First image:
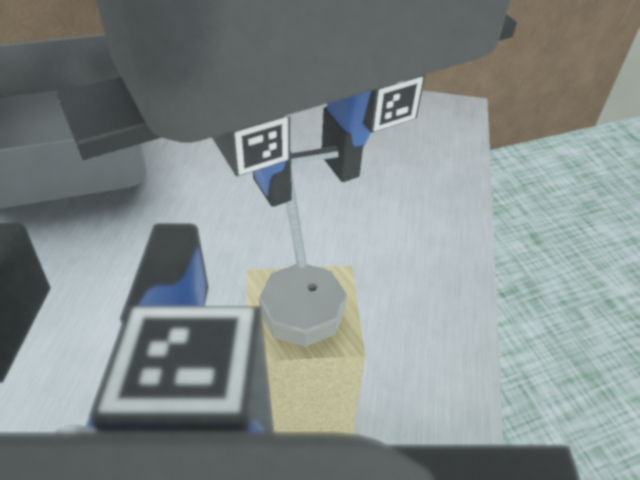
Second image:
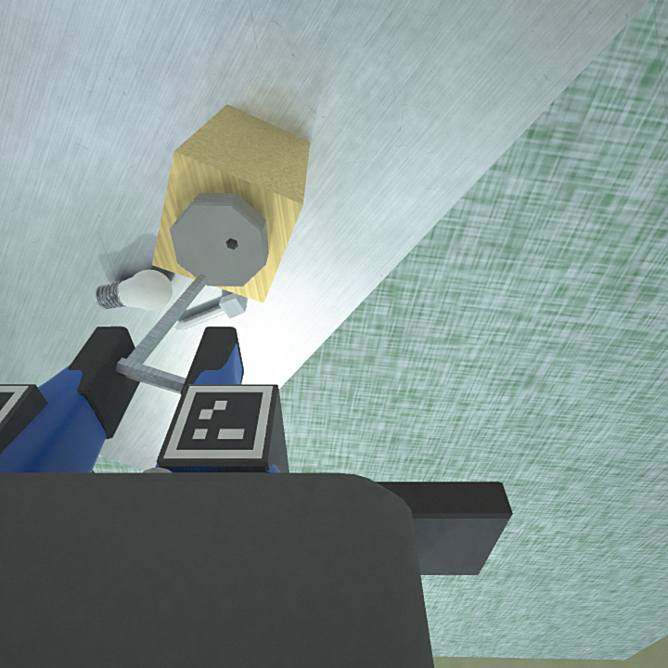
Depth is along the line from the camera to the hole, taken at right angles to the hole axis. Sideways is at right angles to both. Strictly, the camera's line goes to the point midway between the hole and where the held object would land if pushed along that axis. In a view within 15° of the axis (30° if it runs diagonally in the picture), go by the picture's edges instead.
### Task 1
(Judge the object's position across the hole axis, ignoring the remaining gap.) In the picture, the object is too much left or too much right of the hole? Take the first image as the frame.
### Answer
Too much left

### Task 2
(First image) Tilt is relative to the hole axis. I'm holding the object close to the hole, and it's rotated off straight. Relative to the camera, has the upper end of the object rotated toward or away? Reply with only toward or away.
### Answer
away

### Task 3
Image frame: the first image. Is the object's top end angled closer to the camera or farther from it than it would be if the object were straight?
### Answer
It's angled farther from the camera.

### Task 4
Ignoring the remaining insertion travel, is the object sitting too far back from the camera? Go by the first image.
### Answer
No.

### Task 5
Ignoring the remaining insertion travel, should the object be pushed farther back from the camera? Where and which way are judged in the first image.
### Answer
Yes.

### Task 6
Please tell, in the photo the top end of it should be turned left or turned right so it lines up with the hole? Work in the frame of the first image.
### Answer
right
